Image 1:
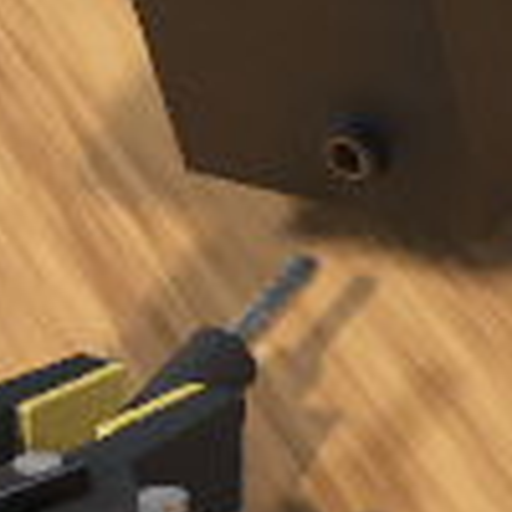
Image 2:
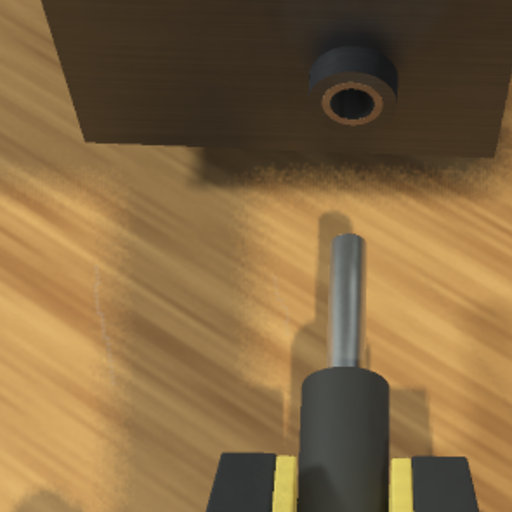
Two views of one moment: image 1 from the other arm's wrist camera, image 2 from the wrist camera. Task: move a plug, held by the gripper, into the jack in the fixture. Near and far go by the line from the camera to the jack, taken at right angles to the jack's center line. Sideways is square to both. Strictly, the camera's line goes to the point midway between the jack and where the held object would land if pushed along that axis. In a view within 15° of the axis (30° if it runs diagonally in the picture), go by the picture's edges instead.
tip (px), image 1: [309, 264]
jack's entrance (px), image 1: [345, 158]
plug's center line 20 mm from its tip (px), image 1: [215, 367]
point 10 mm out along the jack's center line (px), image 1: [299, 206]
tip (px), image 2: [348, 240]
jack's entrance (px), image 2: [352, 104]
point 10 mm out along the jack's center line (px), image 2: [347, 183]
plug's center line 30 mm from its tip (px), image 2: [343, 496]
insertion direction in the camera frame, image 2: [0.06, -0.93, 0.35]
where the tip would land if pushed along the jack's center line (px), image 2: [353, 154]
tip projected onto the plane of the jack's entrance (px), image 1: [360, 209]
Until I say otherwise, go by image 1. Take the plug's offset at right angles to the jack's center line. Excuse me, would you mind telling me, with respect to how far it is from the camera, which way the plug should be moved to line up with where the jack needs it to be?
Nearer the camera
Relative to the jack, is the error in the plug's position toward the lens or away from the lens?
Away from the lens
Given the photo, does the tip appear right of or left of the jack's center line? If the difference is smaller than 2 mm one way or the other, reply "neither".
right
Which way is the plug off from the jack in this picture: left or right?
right
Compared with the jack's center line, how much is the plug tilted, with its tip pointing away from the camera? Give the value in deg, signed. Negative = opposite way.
2.2
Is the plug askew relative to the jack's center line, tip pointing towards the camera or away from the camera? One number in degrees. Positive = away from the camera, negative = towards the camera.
2.2
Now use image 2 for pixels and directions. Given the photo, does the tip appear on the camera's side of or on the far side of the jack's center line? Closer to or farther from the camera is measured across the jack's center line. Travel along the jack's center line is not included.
far side
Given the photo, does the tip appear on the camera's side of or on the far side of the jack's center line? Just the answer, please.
far side
